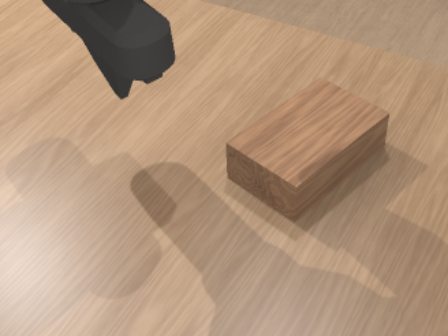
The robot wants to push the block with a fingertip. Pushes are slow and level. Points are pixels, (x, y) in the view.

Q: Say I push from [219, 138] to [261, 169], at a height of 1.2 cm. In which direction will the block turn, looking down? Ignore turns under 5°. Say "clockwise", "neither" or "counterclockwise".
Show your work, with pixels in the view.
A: In the view, it goes mostly right.
The center of mass is at [308, 145]. Projected to the push's height, it's at [308, 150].
The push's line passes below the center of mass.
Pushing right, below the center of mass, turns it counterclockwise.
Answer: counterclockwise
